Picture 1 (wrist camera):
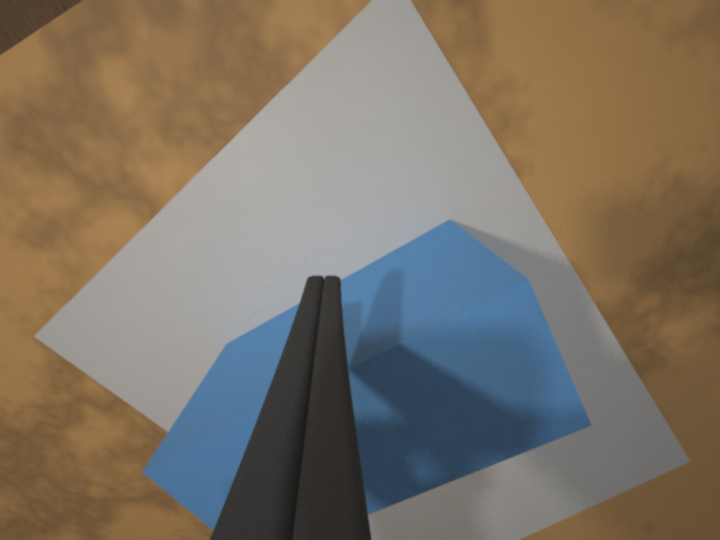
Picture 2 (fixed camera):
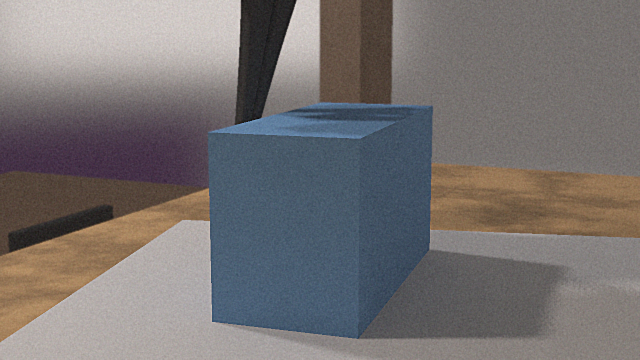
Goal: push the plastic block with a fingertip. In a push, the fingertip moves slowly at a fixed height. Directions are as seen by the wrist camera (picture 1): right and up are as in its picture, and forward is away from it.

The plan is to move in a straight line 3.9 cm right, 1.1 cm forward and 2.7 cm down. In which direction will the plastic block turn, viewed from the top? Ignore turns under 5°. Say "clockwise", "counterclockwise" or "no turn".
clockwise

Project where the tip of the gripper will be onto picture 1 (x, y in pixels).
[440, 357]

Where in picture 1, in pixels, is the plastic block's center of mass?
[360, 373]

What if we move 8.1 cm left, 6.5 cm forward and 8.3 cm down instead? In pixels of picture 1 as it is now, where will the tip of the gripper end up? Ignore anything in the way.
[184, 434]

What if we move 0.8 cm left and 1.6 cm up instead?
[298, 230]
